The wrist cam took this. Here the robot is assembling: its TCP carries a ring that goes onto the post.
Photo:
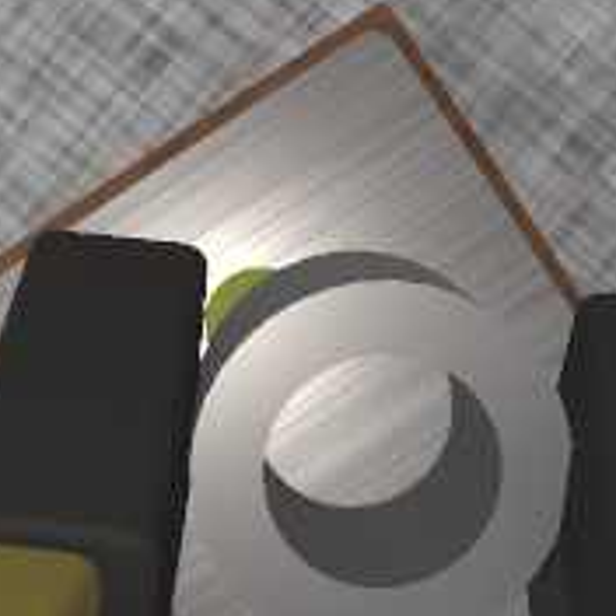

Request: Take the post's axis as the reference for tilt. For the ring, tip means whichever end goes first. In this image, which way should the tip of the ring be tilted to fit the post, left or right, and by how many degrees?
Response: Right, 2 degrees

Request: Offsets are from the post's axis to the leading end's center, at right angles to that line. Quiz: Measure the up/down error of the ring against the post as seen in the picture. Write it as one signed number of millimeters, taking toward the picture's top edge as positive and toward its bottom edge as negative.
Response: -5.2 mm

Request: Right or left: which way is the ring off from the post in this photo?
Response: It's off to the right.

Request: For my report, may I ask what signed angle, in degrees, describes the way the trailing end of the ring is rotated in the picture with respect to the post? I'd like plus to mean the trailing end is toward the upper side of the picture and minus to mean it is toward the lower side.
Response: -7°

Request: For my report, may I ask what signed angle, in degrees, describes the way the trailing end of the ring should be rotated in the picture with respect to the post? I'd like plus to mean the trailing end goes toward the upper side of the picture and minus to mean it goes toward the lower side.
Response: +7°

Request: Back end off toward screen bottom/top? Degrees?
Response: Toward screen bottom, 7°
